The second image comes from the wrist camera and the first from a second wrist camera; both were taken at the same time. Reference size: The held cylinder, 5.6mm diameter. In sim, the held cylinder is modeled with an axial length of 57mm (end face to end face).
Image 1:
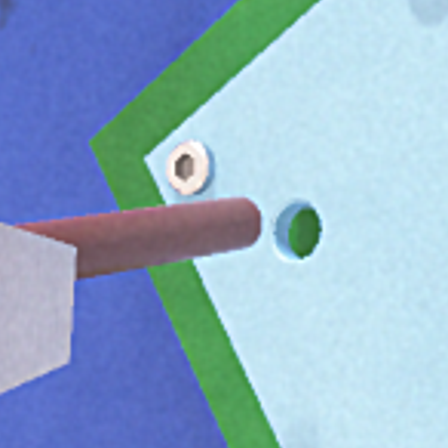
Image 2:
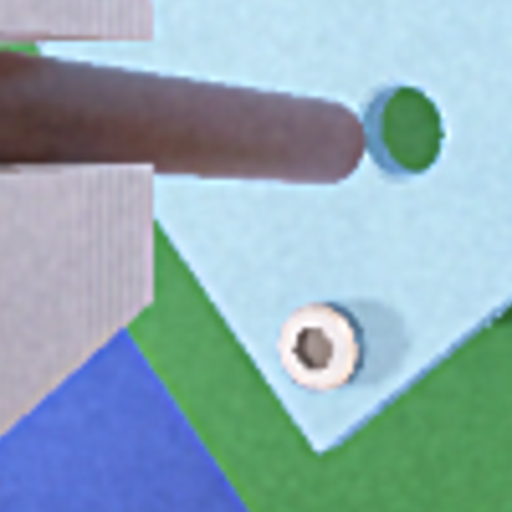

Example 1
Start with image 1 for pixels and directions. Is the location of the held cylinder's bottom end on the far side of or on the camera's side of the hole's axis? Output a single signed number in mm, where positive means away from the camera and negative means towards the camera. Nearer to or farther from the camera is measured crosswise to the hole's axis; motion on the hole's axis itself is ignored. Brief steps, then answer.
Image 1: tip at (239,223), hole at (295,230)
Image 2: tip at (324,142), hole at (399,131)
Let g be the gap along the axis, d the offset away from image 1's camera, and s the offset downward in image 1
s ≈ 0.0 mm
In image 1 it looks 5.8 mm out along the axis: 0.58 g + 0.82 d = 5.8
In image 2 it looks -0.3 mm across the axis (down is positive): 0.97 d + 0.23 s = -0.3
Solving: g = 10.4 mm, d = -0.3 mm
=> -0.3

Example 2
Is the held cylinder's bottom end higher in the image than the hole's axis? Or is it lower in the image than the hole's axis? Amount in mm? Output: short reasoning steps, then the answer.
Tip at (239,223), hole at (295,230)
Gap along the axis ≈ 10.5 mm
Pushed straight in, it lands at (297,230)
Its miss has a component of 0.4 px up in the image
Scale that way ≈ 9.26 px/mm
Offset = 0.4 / 9.26 = 0.0 mm
=> 0.0 mm

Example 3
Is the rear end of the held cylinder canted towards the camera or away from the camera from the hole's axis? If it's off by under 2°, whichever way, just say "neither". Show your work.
If it were straight, the held cylinder would be seen about 37° from end-on
It's seen about 30° from end-on
Its rear end leans 37 - 30 = 7° towards the camera, so its tip points away from the camera
=> Towards

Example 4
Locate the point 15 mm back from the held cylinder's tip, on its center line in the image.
(161,235)

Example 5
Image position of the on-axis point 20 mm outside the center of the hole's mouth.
(180,215)

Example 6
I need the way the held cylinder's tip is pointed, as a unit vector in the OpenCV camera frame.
[0.56, -0.16, 0.81]

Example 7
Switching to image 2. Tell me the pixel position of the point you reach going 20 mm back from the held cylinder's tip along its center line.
(203,129)

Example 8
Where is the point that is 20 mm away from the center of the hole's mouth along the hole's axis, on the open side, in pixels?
(249,160)

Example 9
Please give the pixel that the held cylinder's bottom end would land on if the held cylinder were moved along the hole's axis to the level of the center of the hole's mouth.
(399,128)
